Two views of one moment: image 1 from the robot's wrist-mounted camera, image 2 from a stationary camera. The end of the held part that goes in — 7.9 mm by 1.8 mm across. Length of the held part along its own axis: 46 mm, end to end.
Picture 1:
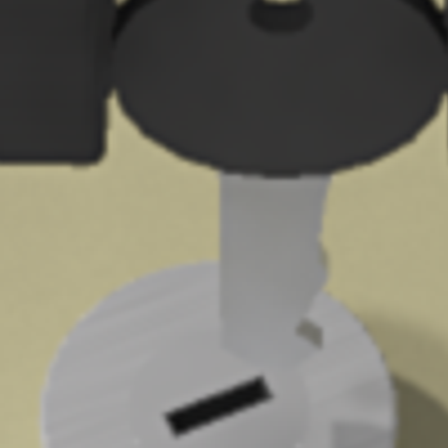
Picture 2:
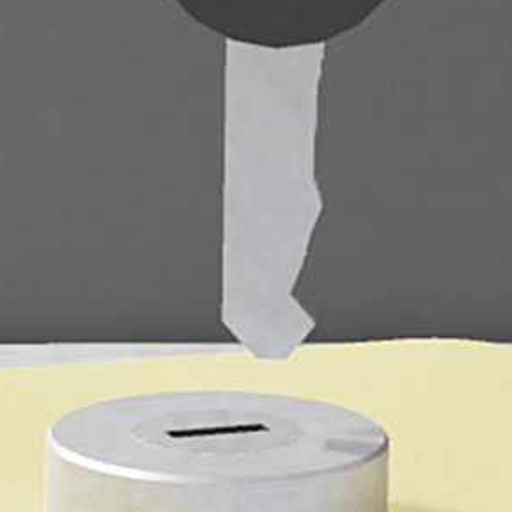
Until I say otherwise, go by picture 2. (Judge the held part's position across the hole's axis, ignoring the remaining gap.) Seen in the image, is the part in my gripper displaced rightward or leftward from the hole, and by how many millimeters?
Rightward, 4.2 mm
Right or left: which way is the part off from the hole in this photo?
It's off to the right.
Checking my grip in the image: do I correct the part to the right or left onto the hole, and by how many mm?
Left, 4.2 mm
